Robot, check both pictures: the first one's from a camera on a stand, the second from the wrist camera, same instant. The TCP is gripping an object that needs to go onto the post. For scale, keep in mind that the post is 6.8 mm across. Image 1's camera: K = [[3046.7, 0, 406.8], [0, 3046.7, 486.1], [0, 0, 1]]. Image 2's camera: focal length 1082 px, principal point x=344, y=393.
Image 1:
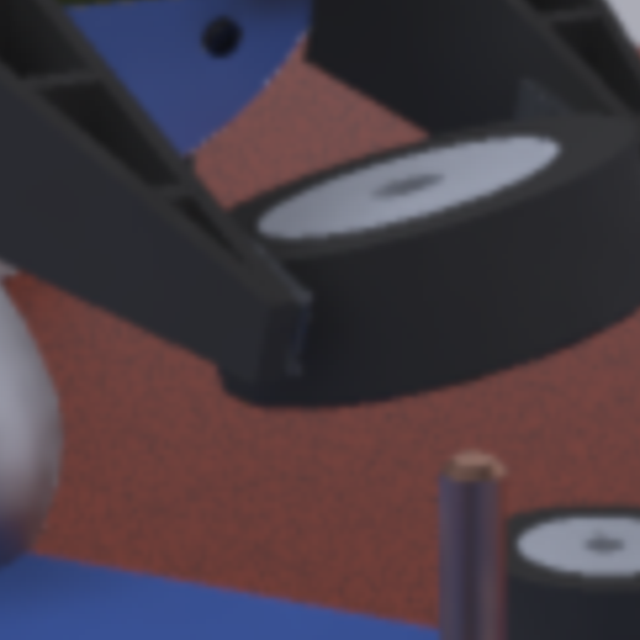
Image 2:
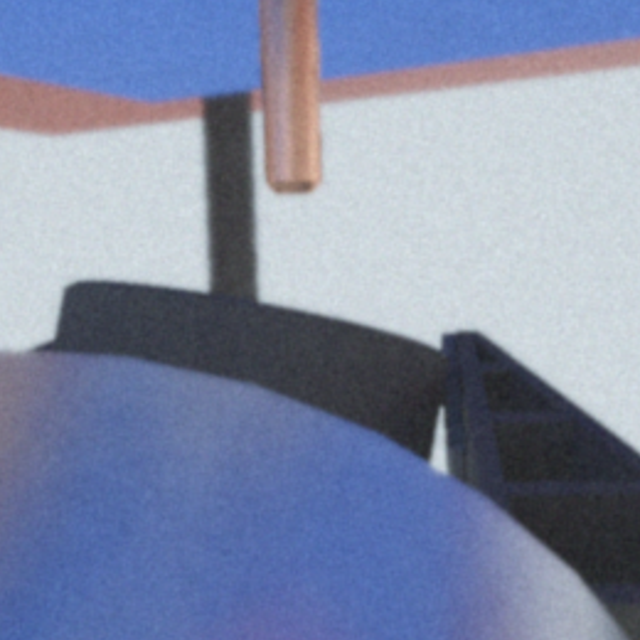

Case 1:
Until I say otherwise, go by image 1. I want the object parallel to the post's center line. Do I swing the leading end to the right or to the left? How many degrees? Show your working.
Leading end at x=445, y=329
10 mm back along its center line: x=420, y=234
If it were straight, that would be at x=445, y=231
The difference has a component of 25.6 px to the left
At about 10.15 px/mm, that's 25.6 / 10.15 = 2.5 mm
Its back end leans asin(2.5 / 10) = 14° that way, so its leading end points to the right
=> left, 14 degrees

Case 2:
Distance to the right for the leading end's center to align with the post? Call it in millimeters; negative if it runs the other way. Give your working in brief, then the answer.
Leading end at x=445, y=329, post at x=473, y=459
Gap along the axis ≈ 14.8 mm
Pushed straight on, it lands at x=445, y=471
Its miss has a component of 27.6 px to the left
Scale that way ≈ 9.84 px/mm
Offset = 27.6 / 9.84 = 2.8 mm
=> 2.8

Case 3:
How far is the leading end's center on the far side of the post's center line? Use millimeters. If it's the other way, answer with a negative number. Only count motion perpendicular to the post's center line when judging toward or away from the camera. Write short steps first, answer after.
Image 1: leading end at x=445, y=329, post at x=473, y=459
Image 2: leading end at x=260, y=322, post at x=294, y=194
Let g be the gap along the axis, d the offset away from image 1's camera, and s the offset to the right in image 1
s ≈ -2.8 mm
In image 1 it looks 12.8 mm out along the axis: 0.95 g + 0.3 d = 12.8
In image 2 it looks -4.5 mm across the axis (right is positive): 0.5 d + 0.86 s = -4.5
Solving: g = 14.8 mm, d = -4.2 mm
=> -4.2

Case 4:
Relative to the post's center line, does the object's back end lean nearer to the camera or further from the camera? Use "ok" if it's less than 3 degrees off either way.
ok

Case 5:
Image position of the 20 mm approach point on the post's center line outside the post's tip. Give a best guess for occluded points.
x=474, y=269

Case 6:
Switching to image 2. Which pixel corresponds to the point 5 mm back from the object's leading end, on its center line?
x=252, y=363

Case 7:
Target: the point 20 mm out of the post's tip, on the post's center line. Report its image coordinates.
x=299, y=366

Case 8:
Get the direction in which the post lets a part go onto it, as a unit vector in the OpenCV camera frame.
[-0.03, -0.99, -0.11]

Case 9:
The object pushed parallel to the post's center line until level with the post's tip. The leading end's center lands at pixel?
x=255, y=196
